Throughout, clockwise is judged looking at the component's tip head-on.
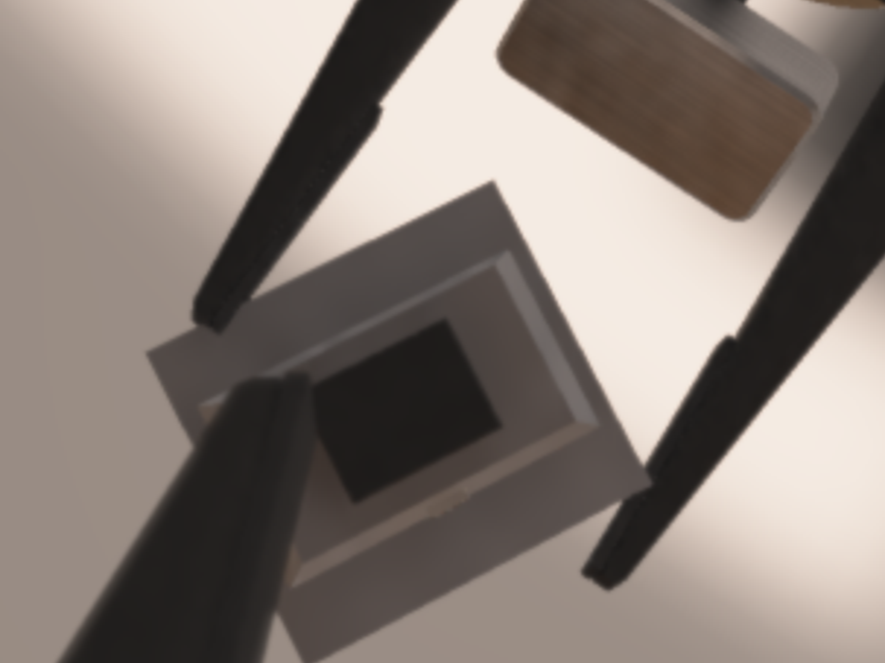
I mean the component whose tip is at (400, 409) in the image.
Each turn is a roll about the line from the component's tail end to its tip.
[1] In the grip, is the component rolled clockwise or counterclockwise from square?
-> clockwise
